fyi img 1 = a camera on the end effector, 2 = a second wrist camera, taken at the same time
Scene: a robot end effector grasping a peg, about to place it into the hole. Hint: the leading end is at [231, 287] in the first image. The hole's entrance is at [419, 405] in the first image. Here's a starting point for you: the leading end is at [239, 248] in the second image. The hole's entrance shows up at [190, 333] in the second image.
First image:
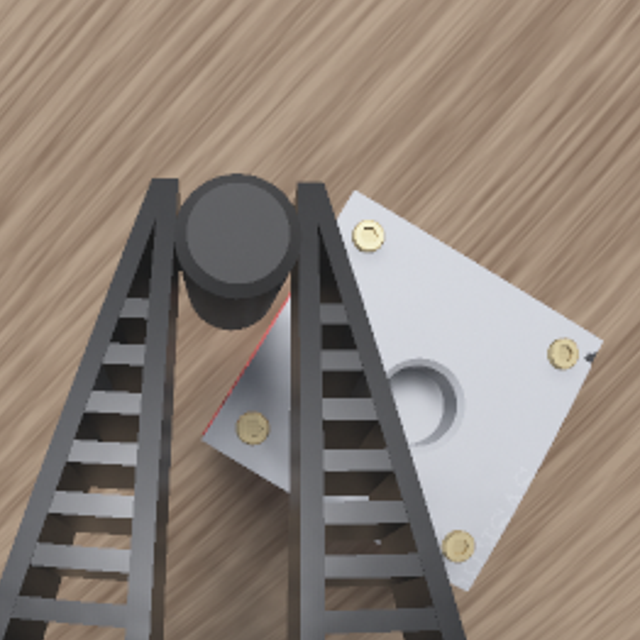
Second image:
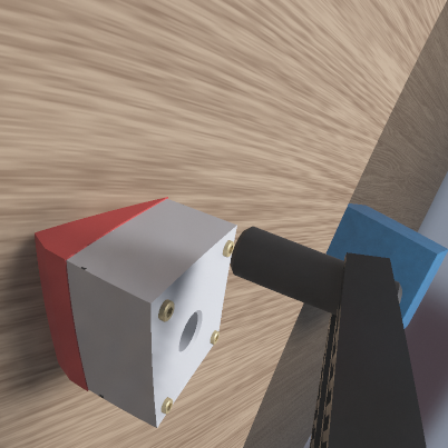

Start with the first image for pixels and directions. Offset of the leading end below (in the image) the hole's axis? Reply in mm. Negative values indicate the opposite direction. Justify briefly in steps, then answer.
Leading end at [231, 287], hole at [419, 405]
Gap along the axis ≈ 10.6 mm
Pushed straight in, it lands at [230, 297]
Its miss has a component of 111.6 px toward the top of the picture
Scale that way ≈ 6.59 px/mm
Offset = 111.6 / 6.59 = 16.9 mm
Final answer: -16.9

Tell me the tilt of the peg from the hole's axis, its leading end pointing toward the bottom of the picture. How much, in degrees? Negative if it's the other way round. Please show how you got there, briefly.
Leading end at [231, 287]
30 mm back along its center line: [236, 248]
If it were straight, that would be at [233, 247]
The difference has a component of 1.3 px toward the bottom of the picture
At about 9.48 px/mm, that's 1.3 / 9.48 = 0.1 mm
Its rear end leans asin(0.1 / 30) = 0° that way
Final answer: 0

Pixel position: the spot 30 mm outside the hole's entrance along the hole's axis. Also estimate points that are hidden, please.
[476, 404]

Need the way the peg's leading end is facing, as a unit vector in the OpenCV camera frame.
[-0.02, 0.25, 0.97]

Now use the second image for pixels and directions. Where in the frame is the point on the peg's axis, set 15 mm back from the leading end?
[298, 272]

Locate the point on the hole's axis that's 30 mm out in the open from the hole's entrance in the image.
[286, 373]

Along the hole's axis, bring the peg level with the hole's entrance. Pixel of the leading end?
[200, 233]
